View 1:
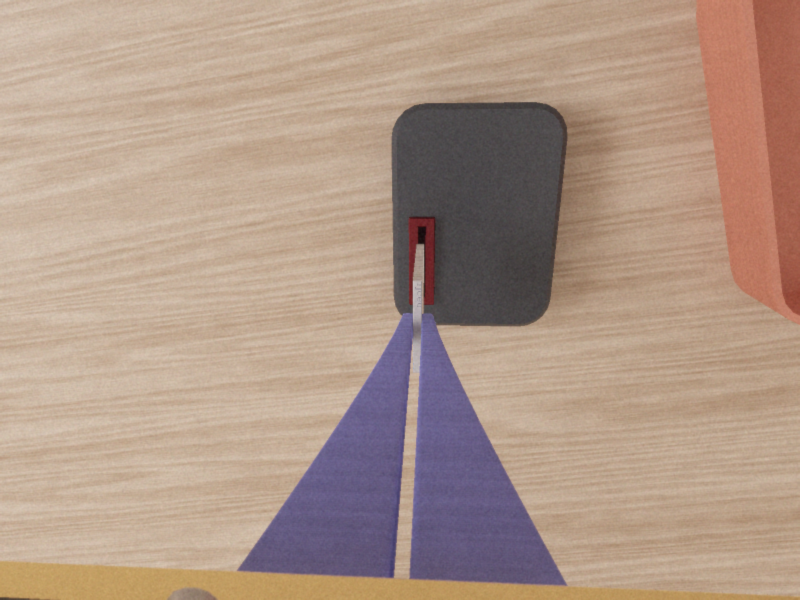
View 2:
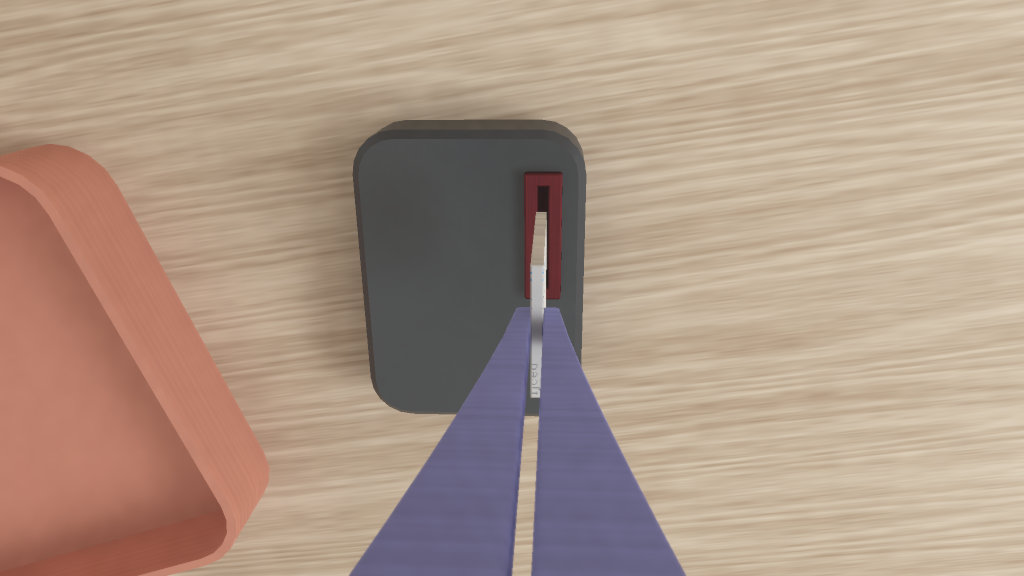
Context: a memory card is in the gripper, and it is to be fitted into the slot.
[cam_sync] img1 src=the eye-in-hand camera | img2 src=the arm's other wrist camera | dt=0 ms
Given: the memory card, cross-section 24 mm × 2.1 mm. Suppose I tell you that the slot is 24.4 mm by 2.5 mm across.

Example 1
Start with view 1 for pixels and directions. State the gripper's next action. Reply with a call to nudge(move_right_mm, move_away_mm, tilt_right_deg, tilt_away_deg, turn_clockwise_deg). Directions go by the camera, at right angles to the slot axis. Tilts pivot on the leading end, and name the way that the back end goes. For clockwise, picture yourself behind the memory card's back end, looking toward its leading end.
nudge(0.0, 0.0, 0, 0, 0)
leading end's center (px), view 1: (420, 283)
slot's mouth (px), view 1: (421, 263)
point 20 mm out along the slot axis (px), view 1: (420, 283)
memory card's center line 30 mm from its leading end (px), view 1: (417, 325)
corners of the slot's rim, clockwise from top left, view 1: (418, 227), (425, 227), (425, 297), (417, 297)
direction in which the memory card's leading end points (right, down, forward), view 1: [0.06, -0.36, 0.93]
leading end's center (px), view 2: (541, 268)
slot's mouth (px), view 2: (542, 238)
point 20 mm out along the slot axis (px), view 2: (541, 267)
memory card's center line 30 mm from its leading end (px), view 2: (537, 329)
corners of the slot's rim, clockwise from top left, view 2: (537, 187), (548, 187), (547, 288), (537, 287)
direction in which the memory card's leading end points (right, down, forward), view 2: [0.06, -0.36, 0.93]
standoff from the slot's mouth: 20.5 mm
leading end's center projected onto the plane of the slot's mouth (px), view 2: (542, 238)
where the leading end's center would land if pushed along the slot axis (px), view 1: (421, 263)
